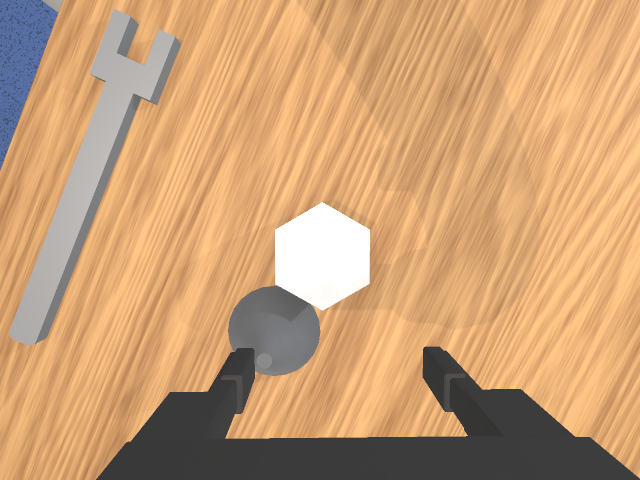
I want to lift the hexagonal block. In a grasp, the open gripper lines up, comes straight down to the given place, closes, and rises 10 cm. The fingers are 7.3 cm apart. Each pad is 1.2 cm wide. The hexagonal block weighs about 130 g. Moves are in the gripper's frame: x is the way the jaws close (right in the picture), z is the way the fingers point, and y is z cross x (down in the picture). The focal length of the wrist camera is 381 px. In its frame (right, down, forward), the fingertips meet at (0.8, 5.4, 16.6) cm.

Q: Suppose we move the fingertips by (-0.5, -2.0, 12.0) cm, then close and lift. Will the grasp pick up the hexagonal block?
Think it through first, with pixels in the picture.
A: Open fingertips: (272, 273) and (370, 272)
Their height above the table: 1.5 cm
Way in: clear.
The fingers overlap it by 2.4 cm from their tips.
Width at the pads: 6.3 cm
Once gripped, the pads press on it head-on.
Weight: about 130 g
Center of mass: (322, 253), 1.5 cm horizontally from the middle of where it's gripped
The pads can hold that.
Answer: Yes.

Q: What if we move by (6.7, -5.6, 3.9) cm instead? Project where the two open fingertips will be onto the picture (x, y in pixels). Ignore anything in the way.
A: (392, 230) and (530, 229)

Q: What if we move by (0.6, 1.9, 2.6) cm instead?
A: (275, 379) and (419, 378)
